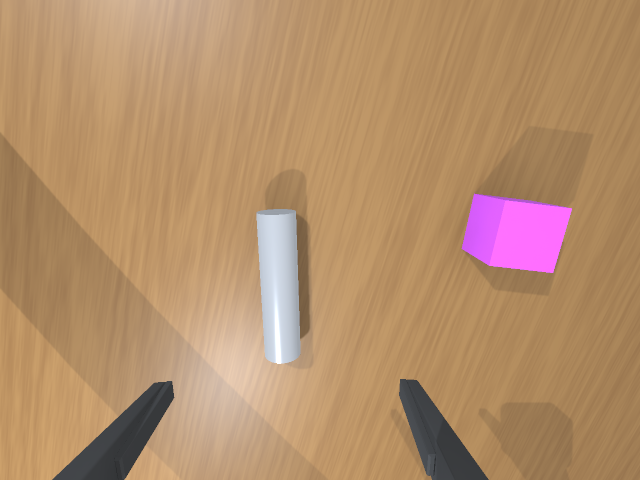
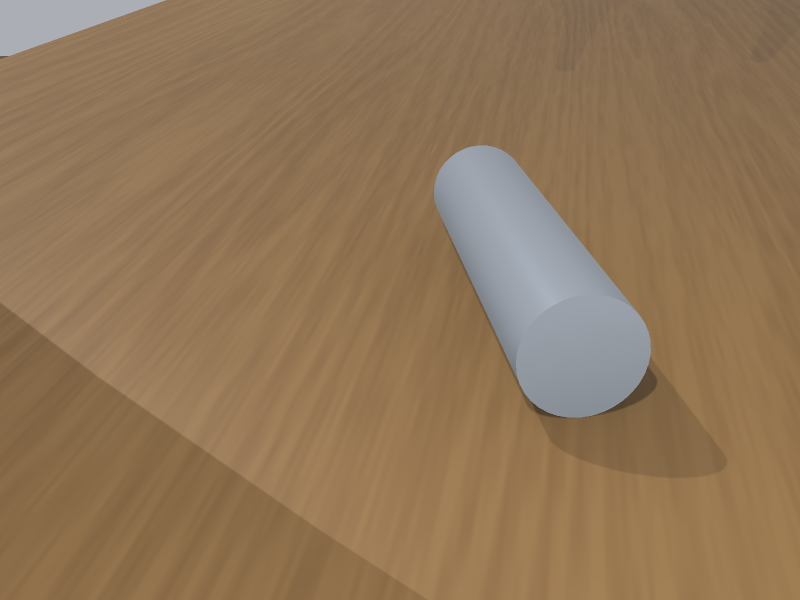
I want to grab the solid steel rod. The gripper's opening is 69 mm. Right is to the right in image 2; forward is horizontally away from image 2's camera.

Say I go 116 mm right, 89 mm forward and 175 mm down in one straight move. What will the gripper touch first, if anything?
Nothing
